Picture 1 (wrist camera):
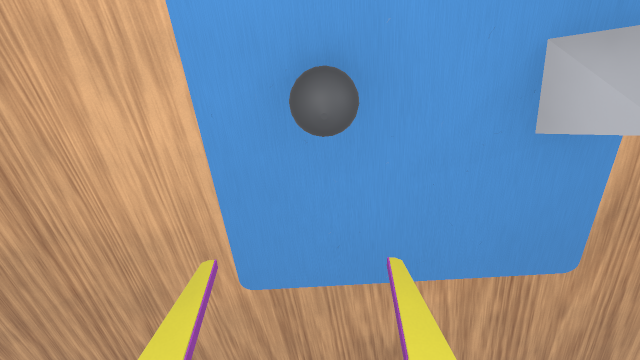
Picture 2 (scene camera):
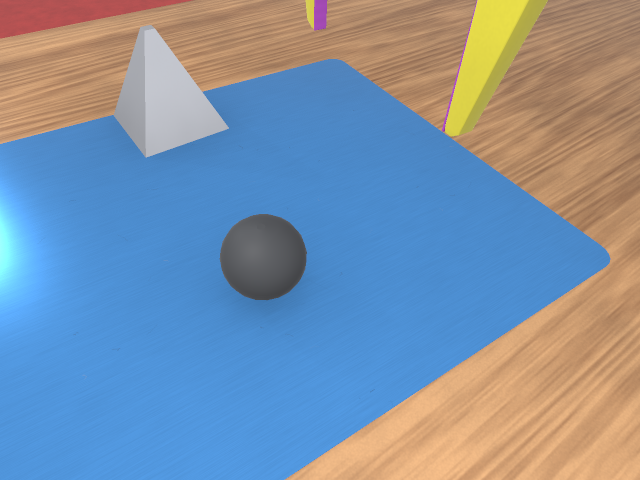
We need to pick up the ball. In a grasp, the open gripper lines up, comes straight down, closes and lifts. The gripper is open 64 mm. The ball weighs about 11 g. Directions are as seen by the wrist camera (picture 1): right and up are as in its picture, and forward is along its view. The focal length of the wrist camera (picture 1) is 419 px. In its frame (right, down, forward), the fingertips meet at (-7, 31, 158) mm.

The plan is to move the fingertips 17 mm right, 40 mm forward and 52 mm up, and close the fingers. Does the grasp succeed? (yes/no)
no

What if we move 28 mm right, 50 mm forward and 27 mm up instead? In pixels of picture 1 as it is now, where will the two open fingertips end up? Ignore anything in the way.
(298, 190) and (427, 187)

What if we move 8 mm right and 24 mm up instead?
(239, 200) and (408, 198)

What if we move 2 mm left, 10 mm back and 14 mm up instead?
(204, 229) and (385, 227)

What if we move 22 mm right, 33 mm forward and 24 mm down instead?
(282, 301) and (423, 300)

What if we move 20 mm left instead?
(164, 263) and (333, 261)

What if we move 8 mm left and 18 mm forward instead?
(209, 254) and (360, 252)

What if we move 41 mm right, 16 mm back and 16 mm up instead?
(325, 225) and (515, 222)

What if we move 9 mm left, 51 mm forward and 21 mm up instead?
(224, 200) and (352, 198)
